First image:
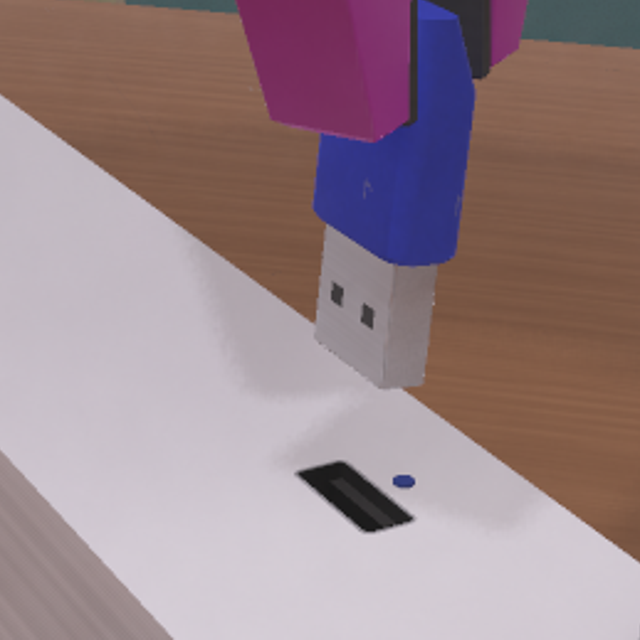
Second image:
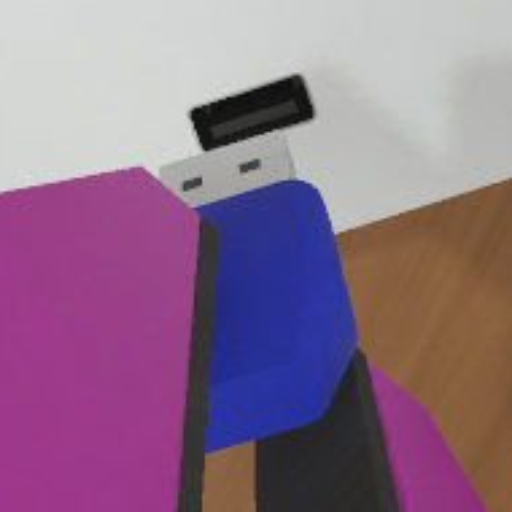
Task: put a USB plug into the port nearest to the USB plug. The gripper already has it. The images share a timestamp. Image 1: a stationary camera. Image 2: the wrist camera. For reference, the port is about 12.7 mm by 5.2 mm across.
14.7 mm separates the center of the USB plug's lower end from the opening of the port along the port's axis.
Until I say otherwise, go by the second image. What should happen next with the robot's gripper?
Swing the USB plug's tail end 5° closer to the camera, pivoting on its tip. Shift the USB plug 2.6 mm right. Then guide it straight in.

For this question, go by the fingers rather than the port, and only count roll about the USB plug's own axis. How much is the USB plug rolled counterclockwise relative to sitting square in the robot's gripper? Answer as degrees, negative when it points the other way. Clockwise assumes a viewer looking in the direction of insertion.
-30

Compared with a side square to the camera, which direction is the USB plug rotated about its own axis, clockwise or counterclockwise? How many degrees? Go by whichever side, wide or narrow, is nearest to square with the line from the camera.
15° counterclockwise
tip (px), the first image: (367, 362)
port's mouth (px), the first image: (354, 496)
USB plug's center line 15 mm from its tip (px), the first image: (385, 203)
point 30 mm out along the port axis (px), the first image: (364, 191)
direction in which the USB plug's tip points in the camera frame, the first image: [-0.10, 0.96, 0.25]
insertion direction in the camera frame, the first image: [-0.02, 0.96, 0.29]
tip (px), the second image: (227, 167)
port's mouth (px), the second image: (251, 113)
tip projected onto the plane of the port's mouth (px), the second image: (227, 115)
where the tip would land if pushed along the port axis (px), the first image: (362, 510)

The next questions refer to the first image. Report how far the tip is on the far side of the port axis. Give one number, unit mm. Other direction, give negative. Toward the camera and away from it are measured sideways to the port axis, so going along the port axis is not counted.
-2.5
